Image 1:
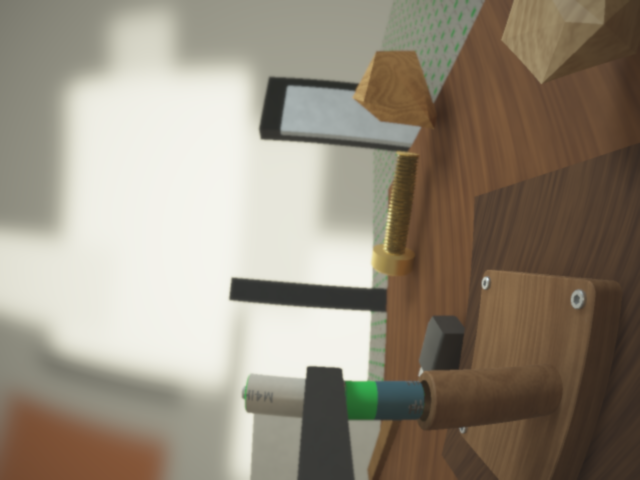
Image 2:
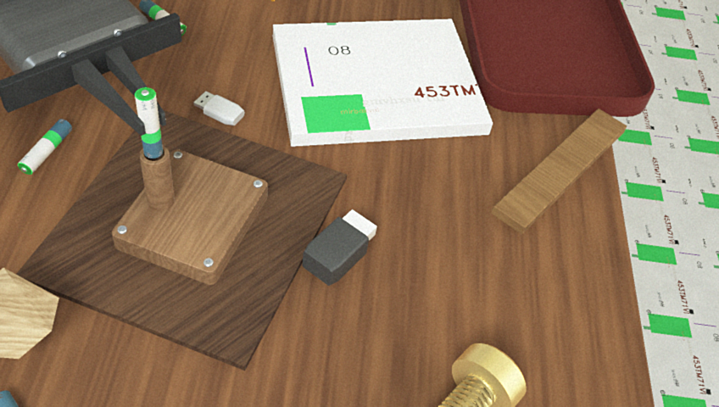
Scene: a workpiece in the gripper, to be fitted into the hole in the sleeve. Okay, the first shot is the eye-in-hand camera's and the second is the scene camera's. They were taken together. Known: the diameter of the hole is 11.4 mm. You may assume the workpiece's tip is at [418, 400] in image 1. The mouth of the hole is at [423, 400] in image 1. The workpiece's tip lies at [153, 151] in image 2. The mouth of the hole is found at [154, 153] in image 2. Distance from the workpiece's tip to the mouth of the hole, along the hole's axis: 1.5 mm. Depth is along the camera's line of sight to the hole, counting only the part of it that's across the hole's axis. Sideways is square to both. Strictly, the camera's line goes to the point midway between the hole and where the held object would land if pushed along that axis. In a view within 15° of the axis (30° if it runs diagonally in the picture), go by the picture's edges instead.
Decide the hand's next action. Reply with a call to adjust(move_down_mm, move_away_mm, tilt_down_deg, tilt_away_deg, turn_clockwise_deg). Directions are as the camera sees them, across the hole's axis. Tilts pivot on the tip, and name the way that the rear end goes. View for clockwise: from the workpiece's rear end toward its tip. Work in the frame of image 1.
adjust(0.2, 0.3, 0, 0, 0)

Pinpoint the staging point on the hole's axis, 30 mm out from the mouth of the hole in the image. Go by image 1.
[309, 399]

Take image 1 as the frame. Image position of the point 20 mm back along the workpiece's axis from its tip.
[342, 400]

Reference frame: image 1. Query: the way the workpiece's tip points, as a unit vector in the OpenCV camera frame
[1.00, 0.08, 0.03]

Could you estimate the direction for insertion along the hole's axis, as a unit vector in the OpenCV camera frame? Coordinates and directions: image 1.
[1.00, 0.08, 0.03]

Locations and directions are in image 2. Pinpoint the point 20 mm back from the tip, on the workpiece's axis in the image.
[149, 126]

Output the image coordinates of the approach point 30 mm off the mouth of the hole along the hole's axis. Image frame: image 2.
[148, 115]

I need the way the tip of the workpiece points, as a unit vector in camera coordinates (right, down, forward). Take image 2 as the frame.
[-0.10, 0.64, 0.76]

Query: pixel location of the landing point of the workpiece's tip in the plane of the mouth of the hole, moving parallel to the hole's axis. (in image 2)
[153, 153]

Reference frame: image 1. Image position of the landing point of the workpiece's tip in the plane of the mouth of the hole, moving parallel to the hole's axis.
[423, 400]
